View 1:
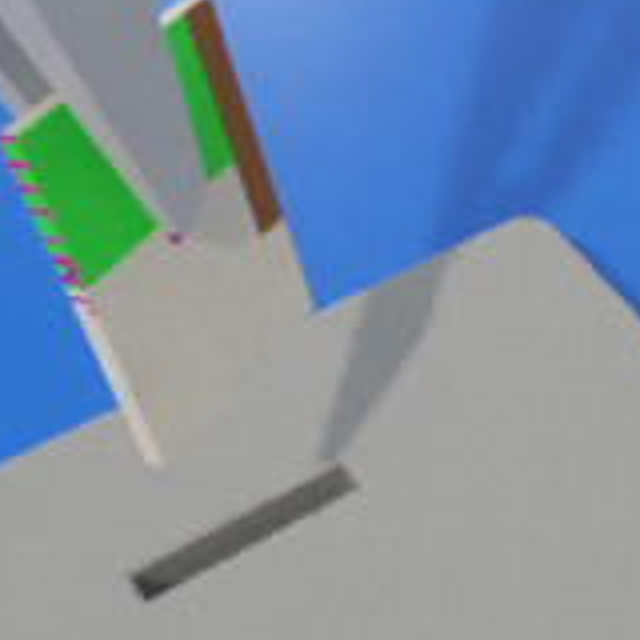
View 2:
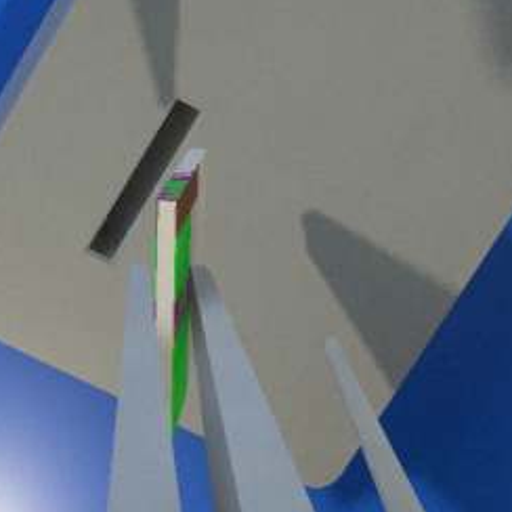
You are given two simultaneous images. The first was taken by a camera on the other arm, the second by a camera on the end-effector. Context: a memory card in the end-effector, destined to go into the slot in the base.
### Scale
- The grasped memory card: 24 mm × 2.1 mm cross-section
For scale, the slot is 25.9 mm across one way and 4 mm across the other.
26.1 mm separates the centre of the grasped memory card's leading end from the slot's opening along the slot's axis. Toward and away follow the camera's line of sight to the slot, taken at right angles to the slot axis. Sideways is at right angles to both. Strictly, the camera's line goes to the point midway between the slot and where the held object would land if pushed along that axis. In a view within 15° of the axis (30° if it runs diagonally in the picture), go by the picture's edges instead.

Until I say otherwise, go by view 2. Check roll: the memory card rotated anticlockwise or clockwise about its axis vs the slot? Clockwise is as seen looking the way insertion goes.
anticlockwise
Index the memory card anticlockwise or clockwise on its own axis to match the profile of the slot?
clockwise
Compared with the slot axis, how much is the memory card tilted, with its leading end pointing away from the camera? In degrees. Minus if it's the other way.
15
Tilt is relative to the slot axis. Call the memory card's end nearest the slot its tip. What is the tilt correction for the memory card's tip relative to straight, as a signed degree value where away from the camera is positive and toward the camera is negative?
-15°
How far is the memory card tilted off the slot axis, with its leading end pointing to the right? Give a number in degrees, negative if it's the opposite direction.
11
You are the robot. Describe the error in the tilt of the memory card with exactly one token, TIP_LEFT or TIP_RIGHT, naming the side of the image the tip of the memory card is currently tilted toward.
TIP_RIGHT
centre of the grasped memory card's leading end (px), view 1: x=235, y=383
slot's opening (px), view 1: x=247, y=527
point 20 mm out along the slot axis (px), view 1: x=219, y=416
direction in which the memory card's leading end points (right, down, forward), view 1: [0.16, 0.75, 0.65]
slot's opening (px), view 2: x=144, y=181
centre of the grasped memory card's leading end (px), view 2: x=196, y=244
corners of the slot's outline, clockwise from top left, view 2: x=178, y=99, x=201, y=112, x=111, y=261, x=88, y=249
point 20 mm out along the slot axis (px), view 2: x=167, y=231
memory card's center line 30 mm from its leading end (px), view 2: x=166, y=314
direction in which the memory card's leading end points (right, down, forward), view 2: [0.16, -0.09, 0.98]
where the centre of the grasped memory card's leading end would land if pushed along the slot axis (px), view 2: x=161, y=177
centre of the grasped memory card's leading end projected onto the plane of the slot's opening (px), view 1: x=269, y=532
